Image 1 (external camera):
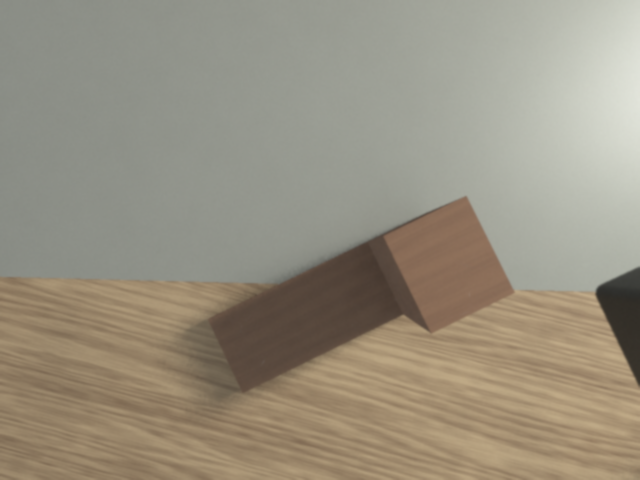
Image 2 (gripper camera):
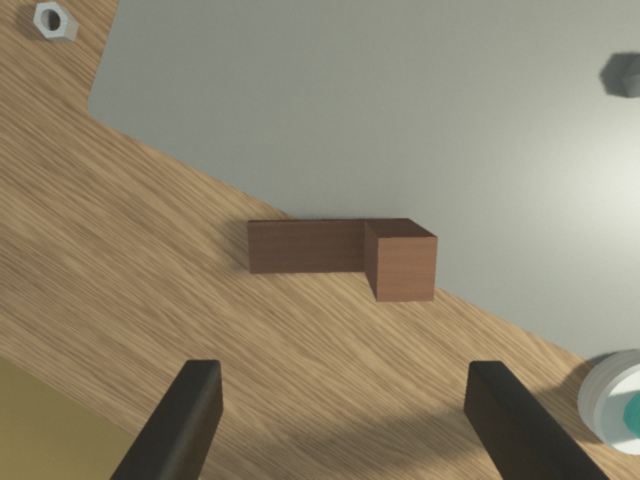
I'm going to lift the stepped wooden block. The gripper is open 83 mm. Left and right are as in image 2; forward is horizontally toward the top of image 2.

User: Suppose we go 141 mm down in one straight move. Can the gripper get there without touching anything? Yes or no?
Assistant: No
